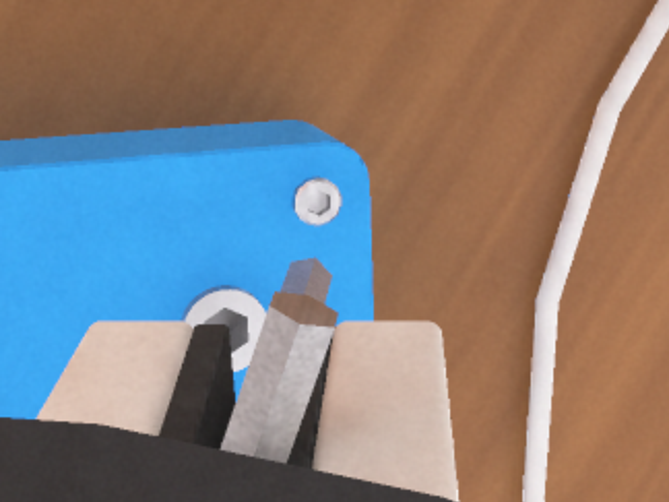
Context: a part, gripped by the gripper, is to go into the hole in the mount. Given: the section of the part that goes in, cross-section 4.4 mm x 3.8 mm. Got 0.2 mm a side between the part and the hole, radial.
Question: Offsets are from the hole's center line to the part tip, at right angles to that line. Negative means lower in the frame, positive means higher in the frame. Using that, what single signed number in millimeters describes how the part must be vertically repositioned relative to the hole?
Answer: -7 mm
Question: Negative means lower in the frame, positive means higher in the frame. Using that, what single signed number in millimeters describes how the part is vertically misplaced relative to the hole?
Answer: +7 mm
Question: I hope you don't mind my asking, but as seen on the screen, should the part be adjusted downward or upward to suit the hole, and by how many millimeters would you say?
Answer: Downward, 7 mm
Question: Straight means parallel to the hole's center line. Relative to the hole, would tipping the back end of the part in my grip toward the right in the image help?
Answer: Yes
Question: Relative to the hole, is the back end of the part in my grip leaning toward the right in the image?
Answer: No
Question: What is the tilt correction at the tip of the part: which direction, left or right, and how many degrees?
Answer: Left, 20°
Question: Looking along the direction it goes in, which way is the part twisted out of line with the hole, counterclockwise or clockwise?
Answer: It's twisted 20° clockwise out of line.
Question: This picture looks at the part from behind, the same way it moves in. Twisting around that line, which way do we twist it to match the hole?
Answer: Counterclockwise.
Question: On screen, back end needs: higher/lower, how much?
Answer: Higher, 5°
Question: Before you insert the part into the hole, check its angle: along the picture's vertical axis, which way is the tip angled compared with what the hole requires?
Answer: Up
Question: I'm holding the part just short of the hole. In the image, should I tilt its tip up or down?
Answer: Down
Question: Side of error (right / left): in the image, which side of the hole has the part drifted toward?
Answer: Right
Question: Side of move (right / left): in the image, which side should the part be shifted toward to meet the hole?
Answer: Left
